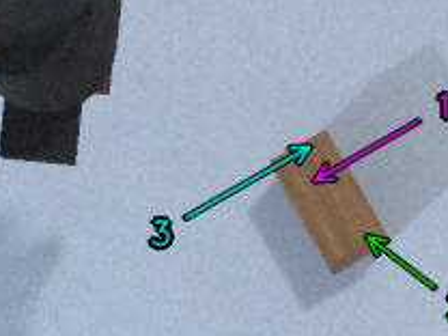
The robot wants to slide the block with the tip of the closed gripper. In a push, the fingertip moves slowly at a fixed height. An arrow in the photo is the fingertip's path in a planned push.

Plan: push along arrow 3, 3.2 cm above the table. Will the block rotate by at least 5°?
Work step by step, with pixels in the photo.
The push goes from (185, 217) to (309, 147).
In the photo, it goes mostly right.
The center of mass is at (329, 204). Projected to the push's height, it's at (328, 199).
The push's line passes above the center of mass.
Pushing right, above the center of mass, turns it clockwise.
Answer: Yes
